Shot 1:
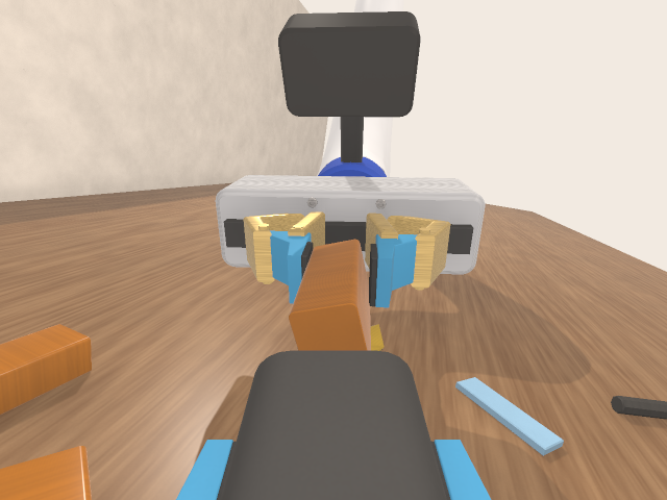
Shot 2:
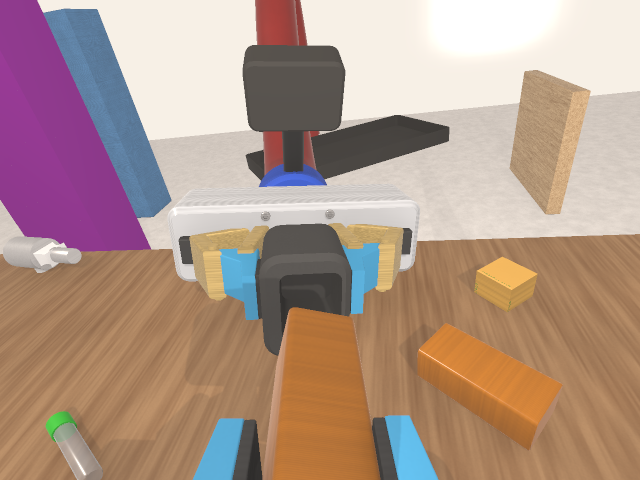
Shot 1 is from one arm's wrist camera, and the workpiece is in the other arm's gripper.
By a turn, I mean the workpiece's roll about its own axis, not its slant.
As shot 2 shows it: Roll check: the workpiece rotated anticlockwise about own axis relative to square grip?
No
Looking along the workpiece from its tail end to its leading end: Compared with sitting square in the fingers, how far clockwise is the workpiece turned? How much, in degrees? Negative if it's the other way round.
13
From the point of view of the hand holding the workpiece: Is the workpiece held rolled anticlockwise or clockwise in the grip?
Clockwise
